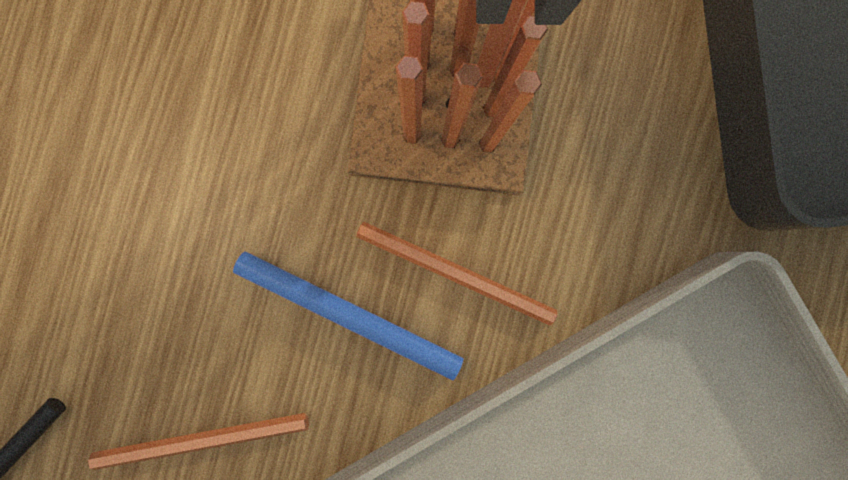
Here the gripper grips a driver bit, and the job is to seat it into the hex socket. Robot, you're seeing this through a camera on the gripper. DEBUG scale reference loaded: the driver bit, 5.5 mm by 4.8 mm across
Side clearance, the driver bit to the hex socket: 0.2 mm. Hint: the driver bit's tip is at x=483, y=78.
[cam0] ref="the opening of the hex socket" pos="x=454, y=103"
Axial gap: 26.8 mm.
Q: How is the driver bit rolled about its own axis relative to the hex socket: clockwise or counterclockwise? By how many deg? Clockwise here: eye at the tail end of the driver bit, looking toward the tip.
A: Counterclockwise, 6°
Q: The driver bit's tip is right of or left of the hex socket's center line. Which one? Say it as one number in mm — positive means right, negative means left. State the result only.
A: +5.7
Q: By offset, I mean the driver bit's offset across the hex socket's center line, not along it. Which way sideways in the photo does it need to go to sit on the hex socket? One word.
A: left
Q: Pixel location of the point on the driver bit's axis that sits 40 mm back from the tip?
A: x=508, y=12
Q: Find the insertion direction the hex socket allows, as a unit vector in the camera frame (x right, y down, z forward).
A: [-0.01, 0.02, 1.00]
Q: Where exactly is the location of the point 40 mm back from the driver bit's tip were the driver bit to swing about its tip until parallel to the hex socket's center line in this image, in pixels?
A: x=508, y=12
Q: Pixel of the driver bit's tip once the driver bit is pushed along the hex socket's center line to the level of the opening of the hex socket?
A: x=473, y=105
